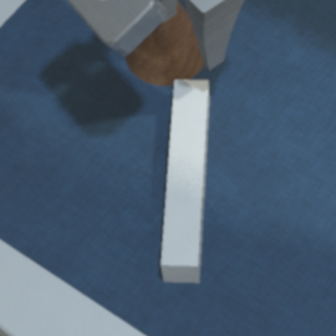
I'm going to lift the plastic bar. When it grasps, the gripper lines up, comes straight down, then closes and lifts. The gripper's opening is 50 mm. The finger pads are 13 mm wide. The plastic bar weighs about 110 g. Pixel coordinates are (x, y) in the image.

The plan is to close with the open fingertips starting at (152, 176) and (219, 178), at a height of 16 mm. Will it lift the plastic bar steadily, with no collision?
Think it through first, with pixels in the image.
Way in: clear.
The fingers overlap it by 13 mm from their tips.
Width at the pads: 25 mm
Once gripped, the pads press on it head-on.
Weight: about 110 g
Center of mass: (186, 178), 1 mm horizontally from the middle of where it's gripped
The pads can hold that.
Answer: Yes
